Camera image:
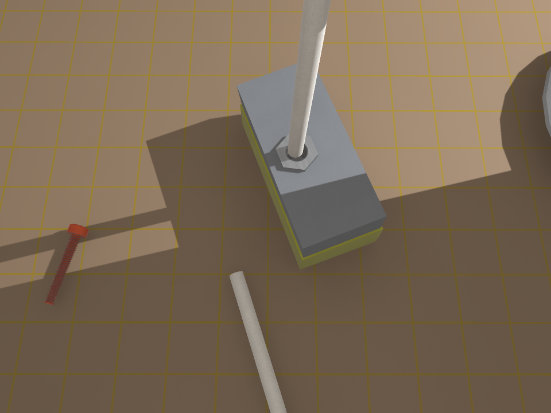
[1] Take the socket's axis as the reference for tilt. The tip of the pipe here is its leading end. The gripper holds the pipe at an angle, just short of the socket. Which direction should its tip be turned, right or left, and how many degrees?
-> Right, 5 degrees

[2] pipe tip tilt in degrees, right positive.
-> -5

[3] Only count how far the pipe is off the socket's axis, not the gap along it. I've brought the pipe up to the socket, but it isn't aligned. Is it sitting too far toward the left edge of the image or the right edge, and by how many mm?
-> The left edge, 0.7 mm

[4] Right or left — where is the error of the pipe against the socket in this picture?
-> Left

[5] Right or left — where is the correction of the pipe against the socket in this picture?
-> Right
